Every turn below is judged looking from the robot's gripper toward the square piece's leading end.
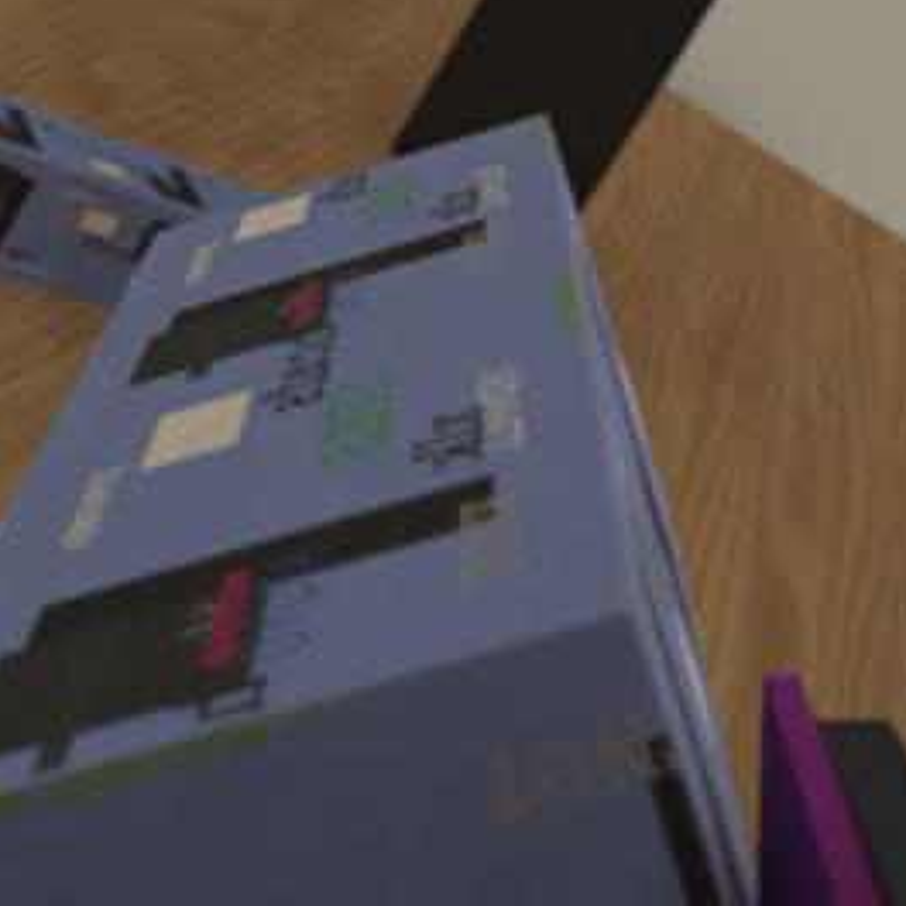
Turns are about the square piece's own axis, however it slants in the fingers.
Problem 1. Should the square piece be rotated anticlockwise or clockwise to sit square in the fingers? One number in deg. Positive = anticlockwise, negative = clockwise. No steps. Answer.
-17

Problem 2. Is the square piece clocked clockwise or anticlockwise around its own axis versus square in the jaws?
Anticlockwise
